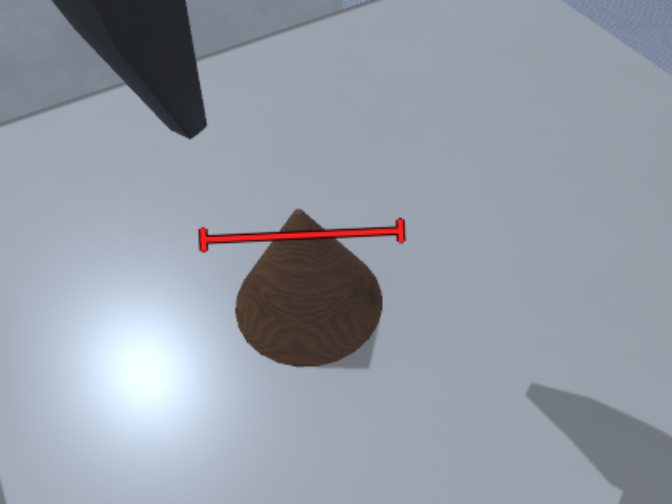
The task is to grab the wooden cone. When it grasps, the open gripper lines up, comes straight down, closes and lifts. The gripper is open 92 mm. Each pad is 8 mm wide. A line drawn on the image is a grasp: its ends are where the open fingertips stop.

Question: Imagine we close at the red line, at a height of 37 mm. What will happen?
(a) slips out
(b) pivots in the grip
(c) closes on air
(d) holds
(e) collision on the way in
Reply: a
